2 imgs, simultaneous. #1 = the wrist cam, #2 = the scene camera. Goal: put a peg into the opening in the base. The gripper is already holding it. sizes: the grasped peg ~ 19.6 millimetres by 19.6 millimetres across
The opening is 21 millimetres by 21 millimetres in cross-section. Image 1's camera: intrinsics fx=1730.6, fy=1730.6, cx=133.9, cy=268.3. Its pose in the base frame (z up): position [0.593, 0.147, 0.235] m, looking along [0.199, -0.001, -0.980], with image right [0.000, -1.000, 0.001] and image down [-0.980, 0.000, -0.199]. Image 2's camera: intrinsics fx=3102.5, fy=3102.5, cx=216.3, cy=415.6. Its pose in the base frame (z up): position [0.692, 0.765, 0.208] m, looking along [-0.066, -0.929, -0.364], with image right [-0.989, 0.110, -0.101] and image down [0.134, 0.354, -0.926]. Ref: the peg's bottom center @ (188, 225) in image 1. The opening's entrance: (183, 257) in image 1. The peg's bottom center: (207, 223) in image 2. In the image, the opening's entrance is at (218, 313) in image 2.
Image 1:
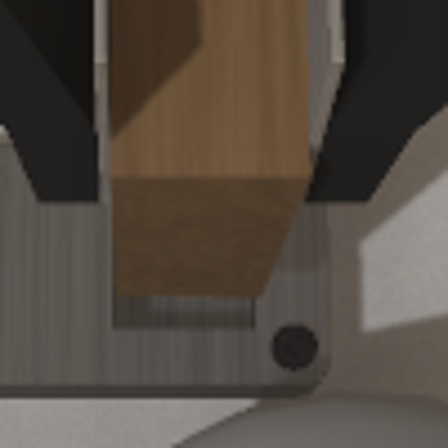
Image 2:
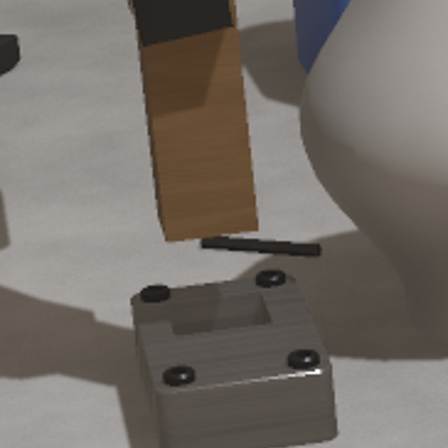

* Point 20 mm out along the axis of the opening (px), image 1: (188, 227)
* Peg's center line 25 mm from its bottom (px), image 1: (195, 179)
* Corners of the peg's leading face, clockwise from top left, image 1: (116, 155), (259, 155), (261, 296), (115, 296)
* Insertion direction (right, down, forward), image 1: [0.00, 0.20, 0.98]
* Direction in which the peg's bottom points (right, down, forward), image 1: [0.00, 0.20, 0.98]
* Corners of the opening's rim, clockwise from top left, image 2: (165, 304), (260, 291), (273, 323), (174, 336)
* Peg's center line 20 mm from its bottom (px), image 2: (197, 132)
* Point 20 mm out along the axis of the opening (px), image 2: (208, 225)
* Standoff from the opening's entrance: 21 mm
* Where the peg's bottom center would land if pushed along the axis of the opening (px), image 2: (217, 313)
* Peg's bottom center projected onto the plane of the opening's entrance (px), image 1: (184, 256)
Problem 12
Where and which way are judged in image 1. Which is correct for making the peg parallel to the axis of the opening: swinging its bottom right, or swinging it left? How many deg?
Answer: Right, 0.1°
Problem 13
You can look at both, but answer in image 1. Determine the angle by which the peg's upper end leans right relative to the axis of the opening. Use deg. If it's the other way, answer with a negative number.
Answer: +0.1
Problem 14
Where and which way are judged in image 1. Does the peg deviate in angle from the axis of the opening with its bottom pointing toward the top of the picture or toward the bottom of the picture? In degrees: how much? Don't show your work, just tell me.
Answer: Down, 0.1°
